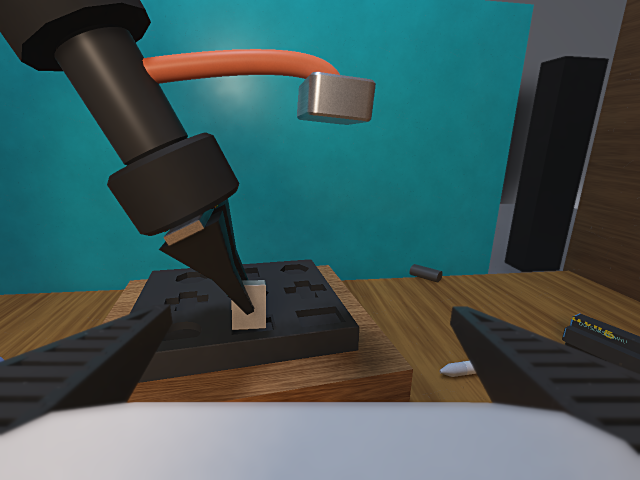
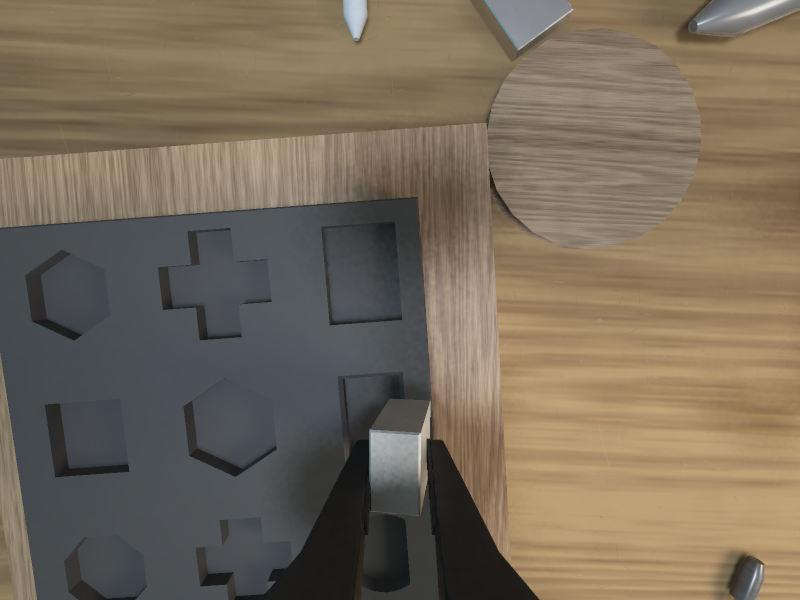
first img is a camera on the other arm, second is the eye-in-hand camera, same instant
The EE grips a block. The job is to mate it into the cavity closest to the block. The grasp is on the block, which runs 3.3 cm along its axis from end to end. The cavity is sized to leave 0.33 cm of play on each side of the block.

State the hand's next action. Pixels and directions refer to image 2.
Swing the block's rear end 9 degrees right, pivoting on its leading end. Turn it 4 degrees counterclockwise, as seen from its rear end. Move the block 13.6 mm left. Then slide it straight in.
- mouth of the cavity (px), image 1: (253, 323)
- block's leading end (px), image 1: (249, 325)
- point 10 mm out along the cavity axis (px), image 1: (252, 312)
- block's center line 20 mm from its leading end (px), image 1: (249, 299)
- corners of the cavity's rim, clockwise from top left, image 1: (232, 319), (270, 315), (274, 328), (233, 333)
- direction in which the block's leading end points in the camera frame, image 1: [-0.02, 0.99, 0.12]
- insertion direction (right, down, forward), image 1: [-0.02, 0.96, 0.28]
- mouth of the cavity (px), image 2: (373, 417)
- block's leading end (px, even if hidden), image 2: (410, 431)
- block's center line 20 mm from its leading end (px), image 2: (401, 454)
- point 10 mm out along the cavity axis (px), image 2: (371, 427)
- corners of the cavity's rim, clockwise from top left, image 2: (342, 380), (398, 375), (404, 454), (348, 458)
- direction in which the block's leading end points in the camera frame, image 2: [0.16, -0.04, 0.99]
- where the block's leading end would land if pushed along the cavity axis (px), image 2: (409, 424)
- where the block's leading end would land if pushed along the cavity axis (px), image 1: (249, 333)
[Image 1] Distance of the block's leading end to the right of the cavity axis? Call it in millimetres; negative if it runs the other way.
-3.1
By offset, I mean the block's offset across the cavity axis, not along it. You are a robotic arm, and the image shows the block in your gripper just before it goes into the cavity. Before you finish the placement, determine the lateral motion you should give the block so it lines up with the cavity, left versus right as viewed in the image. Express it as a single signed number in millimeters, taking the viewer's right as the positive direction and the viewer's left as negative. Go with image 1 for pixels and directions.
+3.1 mm
